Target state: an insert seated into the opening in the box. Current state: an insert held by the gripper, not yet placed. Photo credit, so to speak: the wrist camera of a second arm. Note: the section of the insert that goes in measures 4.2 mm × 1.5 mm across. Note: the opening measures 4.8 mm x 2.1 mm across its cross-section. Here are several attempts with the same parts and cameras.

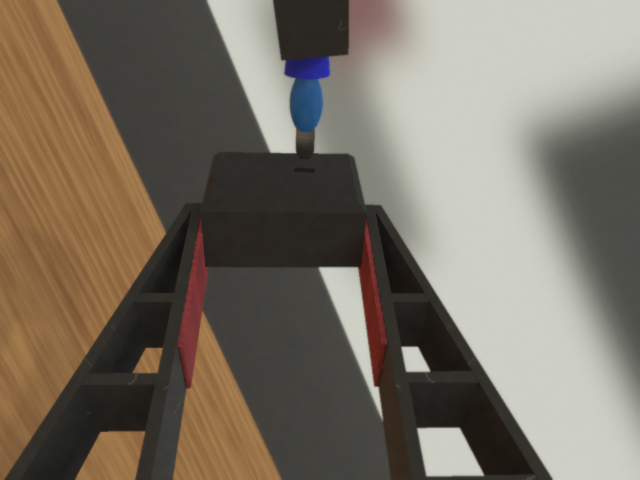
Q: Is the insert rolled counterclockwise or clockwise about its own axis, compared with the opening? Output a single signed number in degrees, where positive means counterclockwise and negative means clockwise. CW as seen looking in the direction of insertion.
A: 0.0
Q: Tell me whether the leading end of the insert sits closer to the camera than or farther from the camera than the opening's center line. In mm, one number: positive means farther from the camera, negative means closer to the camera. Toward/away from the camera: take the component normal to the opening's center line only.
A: 0.0
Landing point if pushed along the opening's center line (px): (304, 169)
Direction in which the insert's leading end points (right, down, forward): [-0.03, 0.83, 0.56]

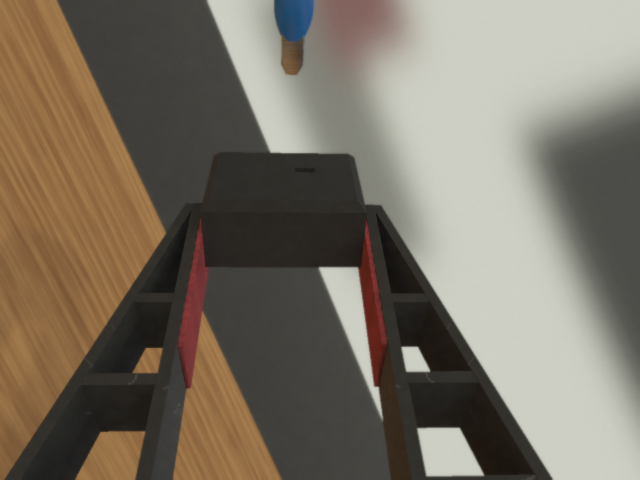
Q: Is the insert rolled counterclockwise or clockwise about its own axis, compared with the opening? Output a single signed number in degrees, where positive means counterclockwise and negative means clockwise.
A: 3.7
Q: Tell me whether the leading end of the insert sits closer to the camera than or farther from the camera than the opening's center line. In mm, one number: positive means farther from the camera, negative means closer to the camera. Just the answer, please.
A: -7.8
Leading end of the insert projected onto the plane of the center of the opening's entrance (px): (290, 186)
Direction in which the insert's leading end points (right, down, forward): [-0.06, 0.75, 0.66]

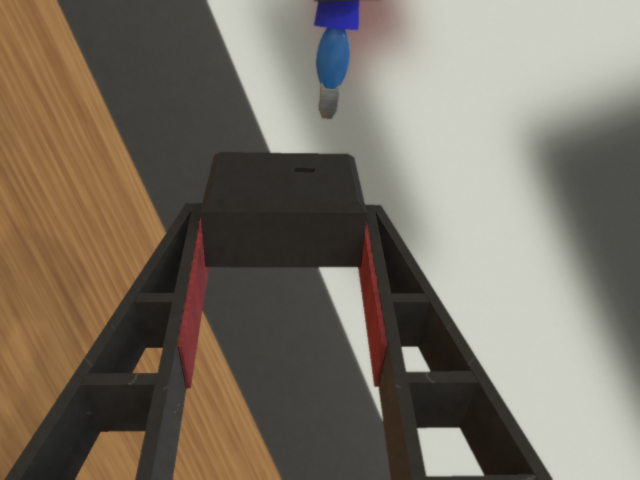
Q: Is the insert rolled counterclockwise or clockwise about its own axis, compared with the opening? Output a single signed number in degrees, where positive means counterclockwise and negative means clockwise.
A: -0.3
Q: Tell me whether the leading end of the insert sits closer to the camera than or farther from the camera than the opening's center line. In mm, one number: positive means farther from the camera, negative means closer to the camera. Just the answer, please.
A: 4.2
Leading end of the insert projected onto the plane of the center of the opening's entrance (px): (324, 162)
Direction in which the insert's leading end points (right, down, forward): [-0.09, 0.90, 0.42]

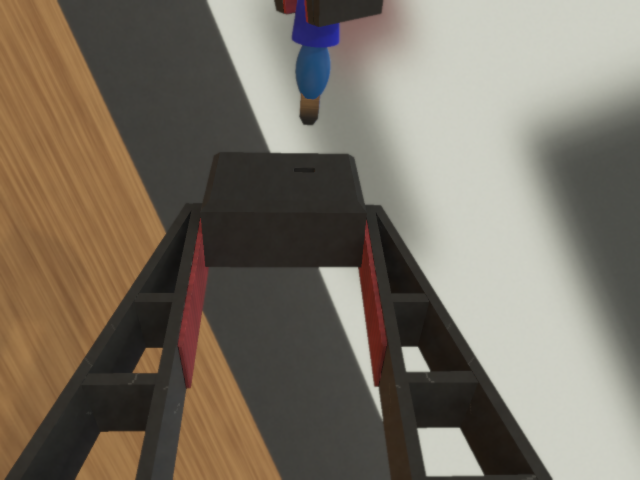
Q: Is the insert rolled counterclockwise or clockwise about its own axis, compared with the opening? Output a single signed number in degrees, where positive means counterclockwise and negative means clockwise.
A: -1.8
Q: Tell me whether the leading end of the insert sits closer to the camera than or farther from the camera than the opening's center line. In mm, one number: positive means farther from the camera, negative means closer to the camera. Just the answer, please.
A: 1.3
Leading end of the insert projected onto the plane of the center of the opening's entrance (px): (306, 167)
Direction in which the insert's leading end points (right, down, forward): [-0.08, 0.73, 0.68]

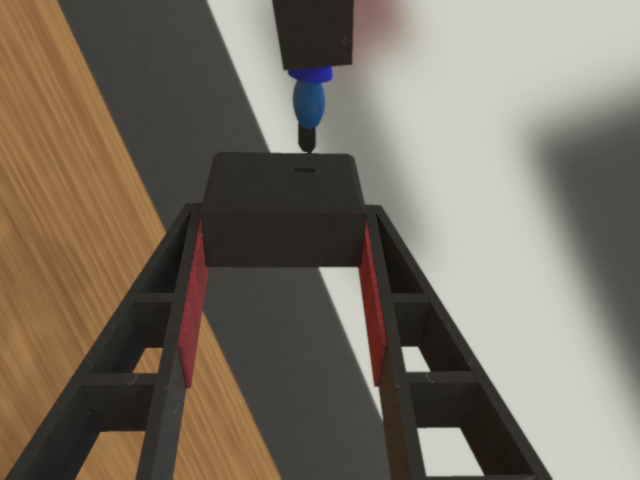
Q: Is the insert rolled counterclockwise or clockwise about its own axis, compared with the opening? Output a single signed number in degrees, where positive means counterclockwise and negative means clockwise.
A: -21.5
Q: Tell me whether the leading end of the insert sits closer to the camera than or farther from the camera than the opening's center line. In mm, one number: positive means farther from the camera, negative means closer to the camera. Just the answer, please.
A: 1.5
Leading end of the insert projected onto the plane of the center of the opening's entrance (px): (306, 166)
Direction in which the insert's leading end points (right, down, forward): [-0.03, 0.71, 0.71]

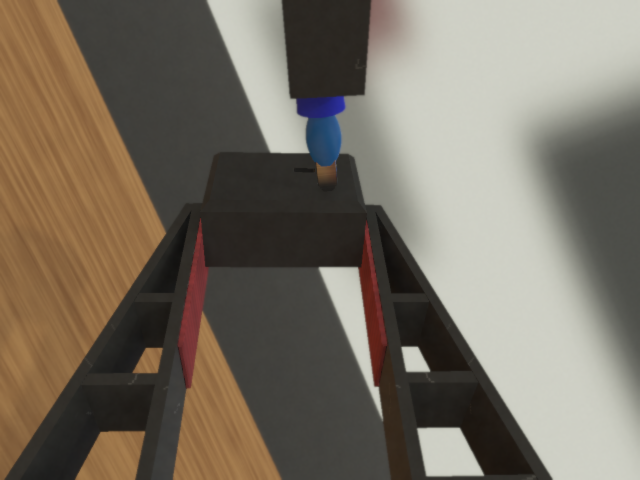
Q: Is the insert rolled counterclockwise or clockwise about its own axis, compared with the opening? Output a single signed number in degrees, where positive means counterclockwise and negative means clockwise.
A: 0.0
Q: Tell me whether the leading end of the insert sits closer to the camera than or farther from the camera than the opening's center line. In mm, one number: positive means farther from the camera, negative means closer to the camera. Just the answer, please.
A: -9.5
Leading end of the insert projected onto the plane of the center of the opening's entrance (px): (328, 191)
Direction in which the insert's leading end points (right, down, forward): [0.09, 0.75, 0.65]

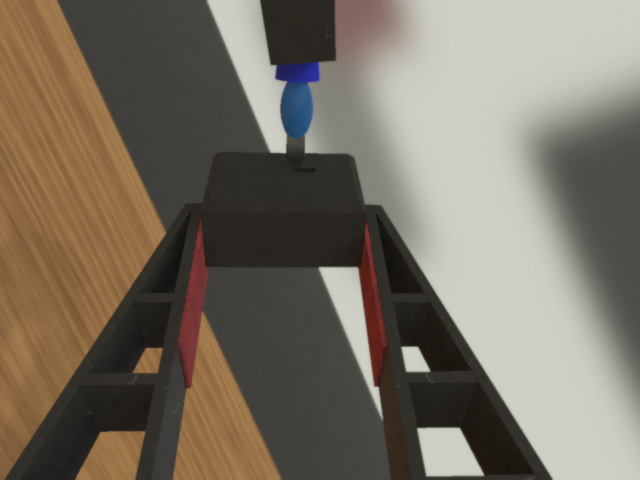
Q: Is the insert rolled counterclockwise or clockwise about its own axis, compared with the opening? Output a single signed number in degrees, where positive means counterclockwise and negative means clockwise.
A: -1.8
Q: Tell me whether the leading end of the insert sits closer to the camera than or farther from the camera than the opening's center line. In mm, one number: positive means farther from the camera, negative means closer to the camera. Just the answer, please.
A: -0.1
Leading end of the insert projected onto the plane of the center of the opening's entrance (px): (295, 169)
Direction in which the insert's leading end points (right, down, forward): [-0.04, 0.89, 0.45]

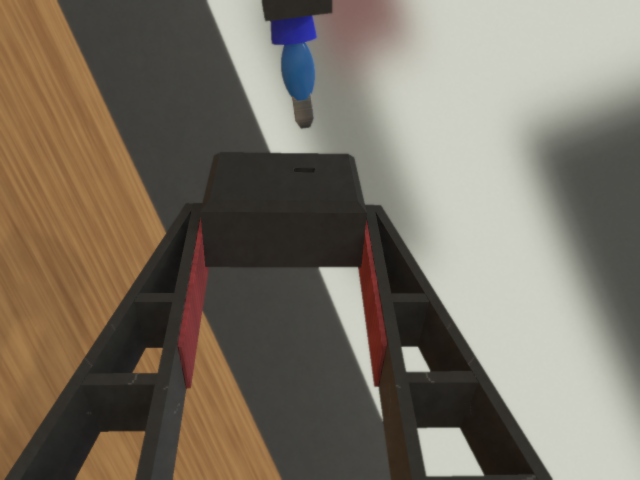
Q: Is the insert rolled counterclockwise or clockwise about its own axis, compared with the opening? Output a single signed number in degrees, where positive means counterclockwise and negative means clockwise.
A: 3.7
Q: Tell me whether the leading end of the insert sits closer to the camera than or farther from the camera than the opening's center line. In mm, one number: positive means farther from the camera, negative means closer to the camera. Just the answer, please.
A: 3.3
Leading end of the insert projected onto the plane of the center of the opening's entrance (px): (304, 163)
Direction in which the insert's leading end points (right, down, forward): [0.12, 0.83, 0.54]
